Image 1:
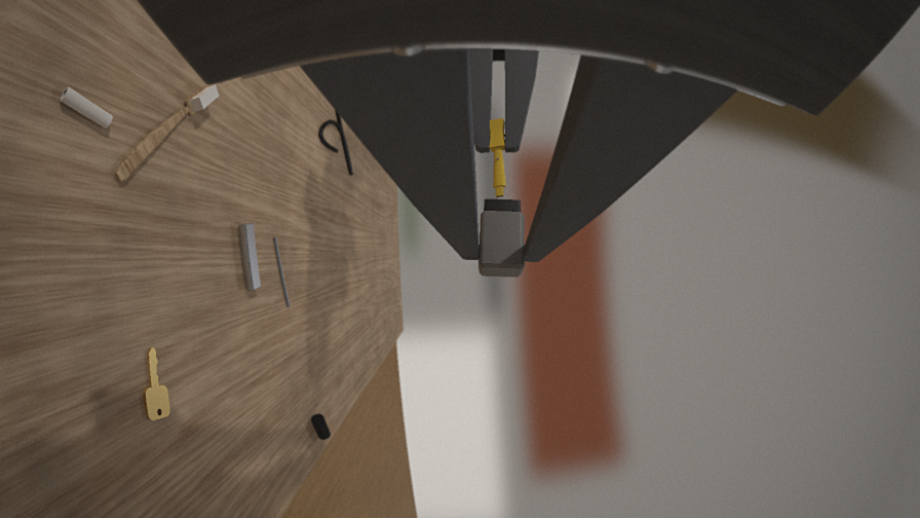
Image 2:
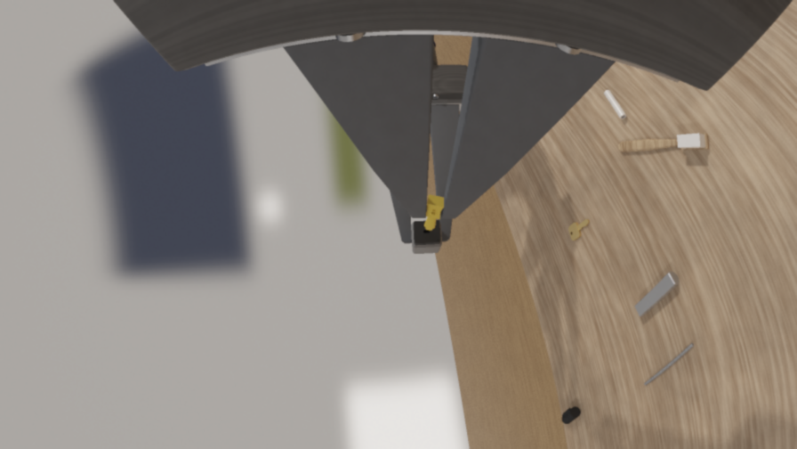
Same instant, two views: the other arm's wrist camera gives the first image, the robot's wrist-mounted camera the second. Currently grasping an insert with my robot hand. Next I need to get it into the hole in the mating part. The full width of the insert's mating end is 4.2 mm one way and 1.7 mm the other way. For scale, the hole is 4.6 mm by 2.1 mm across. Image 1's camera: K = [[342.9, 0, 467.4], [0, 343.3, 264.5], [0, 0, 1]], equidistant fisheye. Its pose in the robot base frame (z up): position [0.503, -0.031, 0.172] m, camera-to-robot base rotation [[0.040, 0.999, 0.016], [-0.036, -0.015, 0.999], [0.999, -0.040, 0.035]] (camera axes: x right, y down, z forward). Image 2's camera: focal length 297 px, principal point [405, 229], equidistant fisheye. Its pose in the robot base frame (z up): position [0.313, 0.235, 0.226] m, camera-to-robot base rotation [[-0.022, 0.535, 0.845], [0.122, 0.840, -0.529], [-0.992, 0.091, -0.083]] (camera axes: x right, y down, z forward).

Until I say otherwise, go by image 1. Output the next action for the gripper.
Swing the insert's rear end 2 deg right, pivoting on its tip. Roll it 15 deg counterclockwise, as seen from its rear end. Move the insert 0.0011 m right. Then slide it straight in.
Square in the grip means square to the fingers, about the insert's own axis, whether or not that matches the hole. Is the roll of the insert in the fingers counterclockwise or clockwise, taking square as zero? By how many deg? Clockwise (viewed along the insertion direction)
Unclear from this view: somewhere between 35 deg clockwise and 3 deg counterclockwise. I'd look again from closer, or from another side.
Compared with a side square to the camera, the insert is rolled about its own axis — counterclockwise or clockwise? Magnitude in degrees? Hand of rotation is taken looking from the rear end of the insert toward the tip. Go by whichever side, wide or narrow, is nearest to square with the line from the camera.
Unclear from this view: somewhere between 34 deg clockwise and 23 deg counterclockwise. I'd look again from closer, or from another side.
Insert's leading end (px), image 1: [499, 196]
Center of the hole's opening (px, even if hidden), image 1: [501, 205]
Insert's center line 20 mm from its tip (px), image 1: [498, 162]
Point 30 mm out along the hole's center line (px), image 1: [502, 156]
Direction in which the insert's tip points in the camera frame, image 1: [-0.01, 0.97, -0.26]
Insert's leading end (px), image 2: [428, 228]
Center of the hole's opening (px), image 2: [426, 231]
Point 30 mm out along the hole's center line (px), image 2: [428, 218]
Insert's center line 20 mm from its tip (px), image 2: [431, 218]
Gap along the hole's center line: 0.0051 m
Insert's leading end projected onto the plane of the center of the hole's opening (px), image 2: [428, 230]
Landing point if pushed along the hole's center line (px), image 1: [499, 205]
